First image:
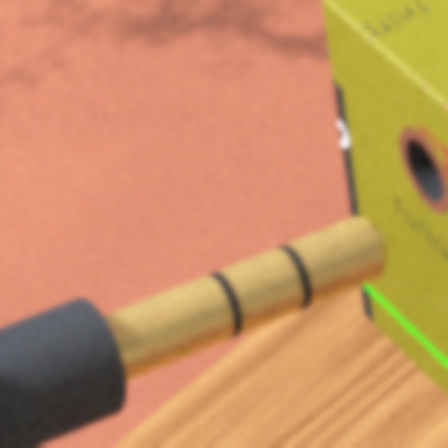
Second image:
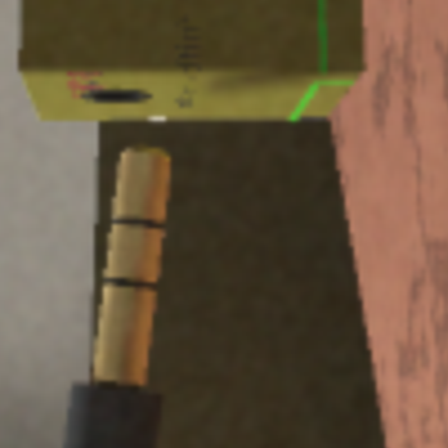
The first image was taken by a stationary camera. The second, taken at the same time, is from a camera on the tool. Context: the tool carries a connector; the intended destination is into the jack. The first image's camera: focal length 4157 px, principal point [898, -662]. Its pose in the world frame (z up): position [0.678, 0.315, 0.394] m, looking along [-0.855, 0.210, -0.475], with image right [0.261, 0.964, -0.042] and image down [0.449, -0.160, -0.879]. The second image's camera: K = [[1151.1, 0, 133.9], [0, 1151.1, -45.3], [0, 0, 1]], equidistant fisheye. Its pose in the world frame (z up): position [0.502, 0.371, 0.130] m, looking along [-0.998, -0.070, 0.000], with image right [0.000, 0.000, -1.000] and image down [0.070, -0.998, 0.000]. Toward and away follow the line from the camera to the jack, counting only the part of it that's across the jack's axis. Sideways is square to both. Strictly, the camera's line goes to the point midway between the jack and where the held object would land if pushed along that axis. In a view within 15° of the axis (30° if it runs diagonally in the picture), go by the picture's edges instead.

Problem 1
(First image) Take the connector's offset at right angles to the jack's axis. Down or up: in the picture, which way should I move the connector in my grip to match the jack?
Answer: up
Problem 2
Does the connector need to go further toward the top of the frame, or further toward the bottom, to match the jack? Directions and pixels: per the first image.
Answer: Further toward the top
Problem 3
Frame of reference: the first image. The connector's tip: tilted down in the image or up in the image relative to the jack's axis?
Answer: down
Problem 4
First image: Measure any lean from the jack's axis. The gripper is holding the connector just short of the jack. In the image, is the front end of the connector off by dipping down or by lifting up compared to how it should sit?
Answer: down
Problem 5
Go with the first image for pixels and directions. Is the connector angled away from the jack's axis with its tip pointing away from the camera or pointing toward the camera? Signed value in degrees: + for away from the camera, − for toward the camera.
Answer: 5
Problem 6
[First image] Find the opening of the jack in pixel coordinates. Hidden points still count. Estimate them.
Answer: [425, 170]
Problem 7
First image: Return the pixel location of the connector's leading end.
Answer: [375, 244]
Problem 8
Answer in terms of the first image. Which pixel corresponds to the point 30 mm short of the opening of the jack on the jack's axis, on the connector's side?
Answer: [154, 308]
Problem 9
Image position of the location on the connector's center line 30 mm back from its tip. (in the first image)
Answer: [97, 355]
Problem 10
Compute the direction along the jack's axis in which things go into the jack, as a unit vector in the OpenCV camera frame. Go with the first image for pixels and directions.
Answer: [0.78, -0.32, 0.53]
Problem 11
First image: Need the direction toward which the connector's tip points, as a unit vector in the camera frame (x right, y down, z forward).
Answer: [0.78, -0.22, 0.58]
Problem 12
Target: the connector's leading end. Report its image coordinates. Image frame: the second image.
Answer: [147, 149]
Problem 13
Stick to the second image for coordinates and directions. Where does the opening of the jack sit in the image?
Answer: [116, 96]
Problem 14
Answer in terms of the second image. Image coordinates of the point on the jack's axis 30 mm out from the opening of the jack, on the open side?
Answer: [115, 331]
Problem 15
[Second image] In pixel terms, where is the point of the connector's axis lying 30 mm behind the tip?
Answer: [117, 388]
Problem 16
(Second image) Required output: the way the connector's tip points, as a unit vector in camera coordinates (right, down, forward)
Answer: [0.12, -0.94, 0.33]
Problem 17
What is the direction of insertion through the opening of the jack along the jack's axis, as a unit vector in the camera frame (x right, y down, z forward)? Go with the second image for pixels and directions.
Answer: [0.00, -0.94, 0.33]
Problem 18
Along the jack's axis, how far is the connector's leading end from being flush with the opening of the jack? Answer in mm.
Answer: 7.3 mm
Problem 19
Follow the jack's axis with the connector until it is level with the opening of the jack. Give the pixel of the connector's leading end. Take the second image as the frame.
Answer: [146, 92]
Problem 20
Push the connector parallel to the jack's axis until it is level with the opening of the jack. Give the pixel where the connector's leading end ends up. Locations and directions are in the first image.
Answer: [439, 211]
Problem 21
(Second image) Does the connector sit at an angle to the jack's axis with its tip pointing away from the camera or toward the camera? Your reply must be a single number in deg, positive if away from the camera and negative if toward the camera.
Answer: 0
